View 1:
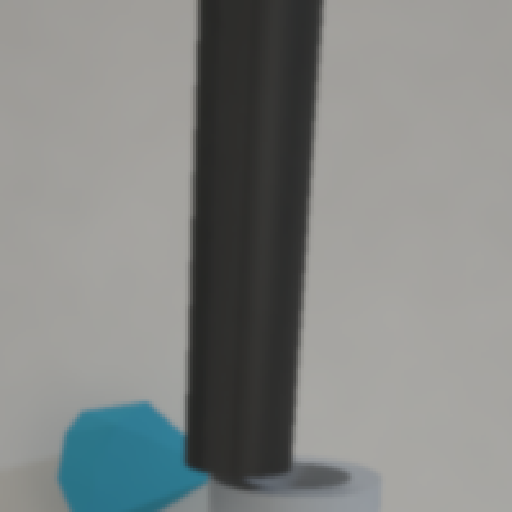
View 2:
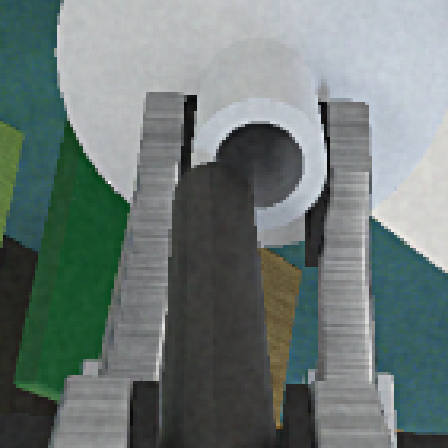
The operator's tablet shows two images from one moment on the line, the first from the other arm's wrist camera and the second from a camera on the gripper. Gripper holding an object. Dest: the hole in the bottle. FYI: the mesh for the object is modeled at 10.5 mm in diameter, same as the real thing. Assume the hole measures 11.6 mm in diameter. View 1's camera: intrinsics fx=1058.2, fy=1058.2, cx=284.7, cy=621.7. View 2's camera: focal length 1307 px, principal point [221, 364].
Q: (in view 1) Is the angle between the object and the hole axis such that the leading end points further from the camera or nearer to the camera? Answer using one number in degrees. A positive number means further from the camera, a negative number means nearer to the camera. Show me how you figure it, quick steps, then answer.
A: If it were straight, the object would be seen about 77° from end-on
It's seen about 77° from end-on
Its rear end leans 77 - 77 = 0°
=> 0
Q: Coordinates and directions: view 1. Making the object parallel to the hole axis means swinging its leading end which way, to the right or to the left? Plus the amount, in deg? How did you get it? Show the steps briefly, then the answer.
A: Leading end at [238, 464]
30 mm back along its center line: [254, 123]
If it were straight, that would be at [244, 123]
The difference has a component of 10.1 px to the right
At about 11.58 px/mm, that's 10.1 / 11.58 = 0.9 mm
Its rear end leans asin(0.9 / 30) = 2° that way, so its leading end points to the left
=> right, 2 degrees
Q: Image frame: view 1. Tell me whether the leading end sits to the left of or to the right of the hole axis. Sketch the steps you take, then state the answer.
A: Leading end at [238, 464], hole at [295, 474]
Gap along the axis ≈ 1.8 mm
Pushed straight in, it lands at [237, 483]
Its miss has a component of 57.0 px to the left
Scale that way ≈ 10.06 px/mm
Offset = 57.0 / 10.06 = 5.7 mm
=> left
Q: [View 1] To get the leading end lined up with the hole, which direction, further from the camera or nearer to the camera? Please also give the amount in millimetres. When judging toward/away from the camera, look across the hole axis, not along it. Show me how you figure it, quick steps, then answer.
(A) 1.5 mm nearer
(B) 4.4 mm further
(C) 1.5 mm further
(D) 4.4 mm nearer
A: View 1: leading end at [238, 464], hole at [295, 474]
View 2: leading end at [213, 201], hole at [259, 165]
Let g be the gap along the axis, d the offset away from view 1's camera, and s the offset to the right in view 1
s ≈ -5.7 mm
In view 1 it looks 0.7 mm out along the axis: 0.97 g + 0.23 d + 0.01 s = 0.7
In view 2 it looks 4.3 mm out along the axis: 0.33 g - 0.94 d + 0.08 s = 4.3
Solving: g = 1.8 mm, d = -4.4 mm
=> B
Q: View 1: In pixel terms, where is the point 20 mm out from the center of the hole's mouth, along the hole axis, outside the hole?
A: [303, 267]
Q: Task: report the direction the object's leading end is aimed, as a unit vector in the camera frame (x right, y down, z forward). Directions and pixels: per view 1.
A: [-0.06, 0.93, 0.37]
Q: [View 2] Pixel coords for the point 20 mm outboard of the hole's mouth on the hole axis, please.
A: [260, 222]
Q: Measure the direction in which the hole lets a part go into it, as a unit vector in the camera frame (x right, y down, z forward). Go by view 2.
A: [0.02, -0.46, 0.89]
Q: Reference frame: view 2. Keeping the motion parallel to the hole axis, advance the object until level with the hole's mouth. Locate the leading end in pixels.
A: [213, 196]
